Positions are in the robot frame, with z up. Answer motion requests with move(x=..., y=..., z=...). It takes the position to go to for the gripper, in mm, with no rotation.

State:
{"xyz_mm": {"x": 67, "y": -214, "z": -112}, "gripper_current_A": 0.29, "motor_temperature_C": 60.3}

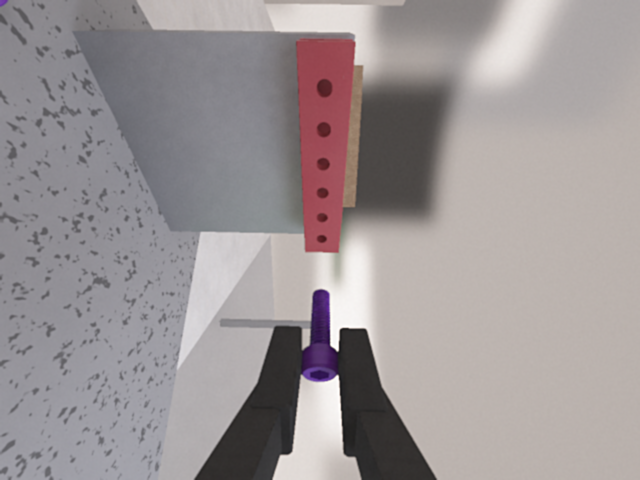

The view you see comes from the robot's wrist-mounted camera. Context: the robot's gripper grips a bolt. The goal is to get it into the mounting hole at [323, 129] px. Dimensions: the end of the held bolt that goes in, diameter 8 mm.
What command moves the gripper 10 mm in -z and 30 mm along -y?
move(x=67, y=-244, z=-122)
